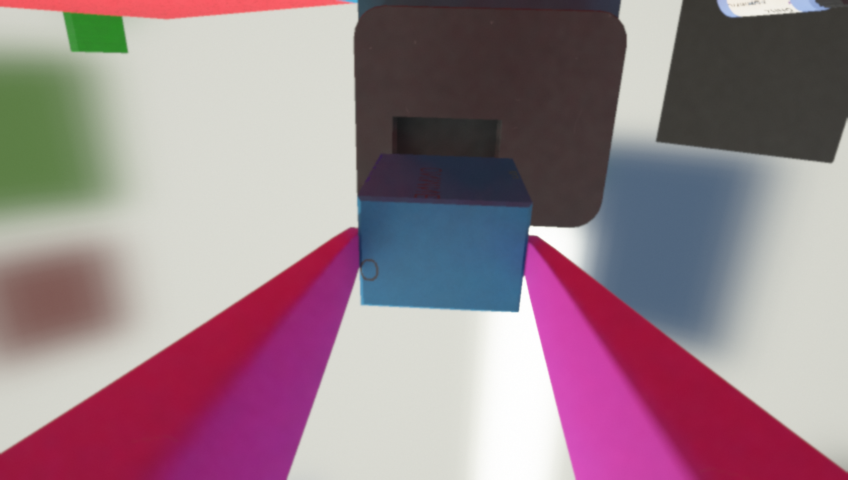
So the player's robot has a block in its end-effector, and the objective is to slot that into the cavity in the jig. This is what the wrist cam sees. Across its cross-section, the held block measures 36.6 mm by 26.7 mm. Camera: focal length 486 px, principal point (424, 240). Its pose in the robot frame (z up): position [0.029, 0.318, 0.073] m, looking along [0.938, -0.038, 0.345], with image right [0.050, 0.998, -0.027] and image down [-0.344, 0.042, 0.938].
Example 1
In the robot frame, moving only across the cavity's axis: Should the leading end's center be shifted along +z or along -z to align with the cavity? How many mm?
-z, 6 mm
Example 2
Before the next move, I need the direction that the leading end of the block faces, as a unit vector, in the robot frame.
[1.00, 0.00, -0.06]
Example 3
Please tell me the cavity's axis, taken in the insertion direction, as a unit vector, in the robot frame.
[1.00, 0.00, 0.00]
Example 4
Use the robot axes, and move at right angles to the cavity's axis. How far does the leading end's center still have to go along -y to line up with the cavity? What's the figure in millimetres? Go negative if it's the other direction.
0
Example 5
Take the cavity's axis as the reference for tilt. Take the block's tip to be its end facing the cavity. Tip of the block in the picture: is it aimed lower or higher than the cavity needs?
higher
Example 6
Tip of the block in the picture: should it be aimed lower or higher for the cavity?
lower
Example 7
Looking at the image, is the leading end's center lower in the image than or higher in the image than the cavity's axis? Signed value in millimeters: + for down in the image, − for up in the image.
+6
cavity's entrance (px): (445, 158)
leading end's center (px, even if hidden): (444, 200)
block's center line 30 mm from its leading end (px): (442, 242)
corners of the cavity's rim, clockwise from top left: (392, 116), (502, 119), (495, 198), (391, 194)
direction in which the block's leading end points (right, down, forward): [0.05, -0.40, 0.91]
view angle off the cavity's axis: 11°
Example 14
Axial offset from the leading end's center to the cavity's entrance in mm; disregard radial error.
Can't tell exactly when looking along the axis: probably 26 to 45 mm. A side view would settle it.
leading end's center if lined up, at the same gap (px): (444, 180)
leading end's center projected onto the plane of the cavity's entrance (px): (445, 174)
